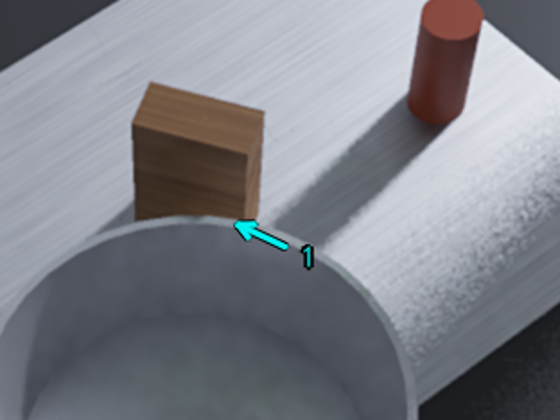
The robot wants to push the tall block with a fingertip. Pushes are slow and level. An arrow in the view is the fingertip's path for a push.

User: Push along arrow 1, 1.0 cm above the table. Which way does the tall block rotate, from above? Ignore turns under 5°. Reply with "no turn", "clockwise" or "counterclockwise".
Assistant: no turn
